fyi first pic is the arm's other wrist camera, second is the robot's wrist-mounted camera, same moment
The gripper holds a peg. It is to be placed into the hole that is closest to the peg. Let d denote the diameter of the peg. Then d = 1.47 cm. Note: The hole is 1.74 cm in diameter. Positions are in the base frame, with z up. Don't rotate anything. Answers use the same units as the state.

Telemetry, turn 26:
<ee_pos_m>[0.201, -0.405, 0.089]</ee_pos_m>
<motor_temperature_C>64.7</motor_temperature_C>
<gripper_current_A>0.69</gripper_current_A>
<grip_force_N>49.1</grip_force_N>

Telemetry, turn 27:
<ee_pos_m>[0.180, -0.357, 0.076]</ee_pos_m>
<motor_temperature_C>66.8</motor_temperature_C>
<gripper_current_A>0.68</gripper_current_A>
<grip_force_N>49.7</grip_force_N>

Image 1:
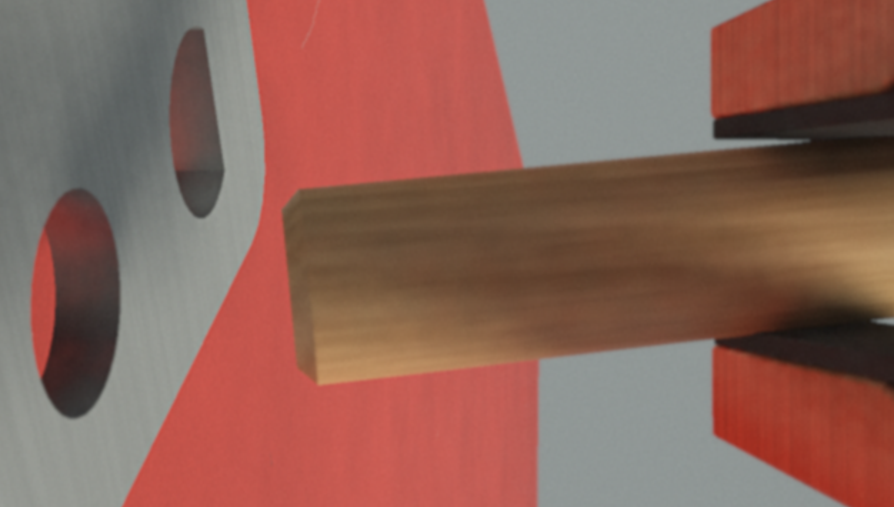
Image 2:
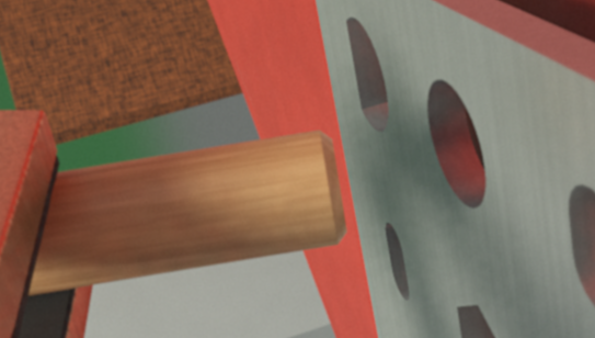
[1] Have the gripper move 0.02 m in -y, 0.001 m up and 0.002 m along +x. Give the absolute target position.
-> [0.182, -0.377, 0.077]

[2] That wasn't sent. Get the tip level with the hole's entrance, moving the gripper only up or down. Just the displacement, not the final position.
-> [0.000, 0.000, -0.016]
